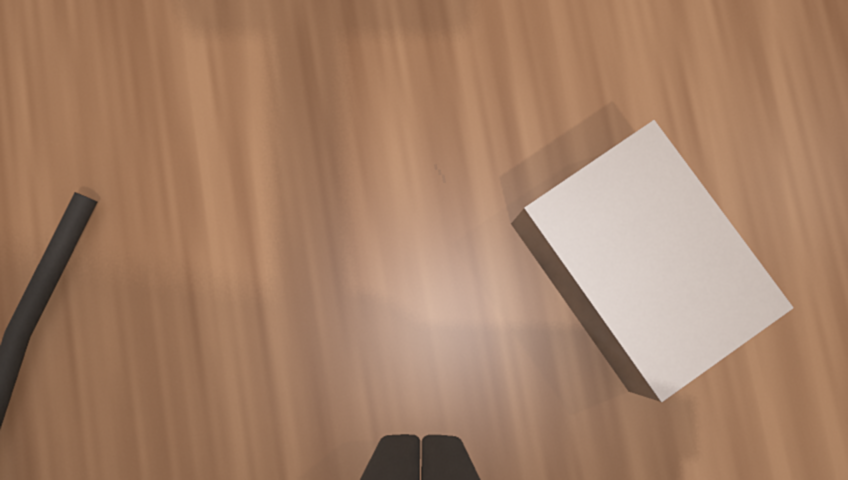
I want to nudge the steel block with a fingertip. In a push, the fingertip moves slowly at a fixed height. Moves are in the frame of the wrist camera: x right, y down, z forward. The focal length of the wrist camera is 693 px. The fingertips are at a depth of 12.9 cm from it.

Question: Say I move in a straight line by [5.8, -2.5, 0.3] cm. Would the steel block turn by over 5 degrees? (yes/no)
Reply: yes
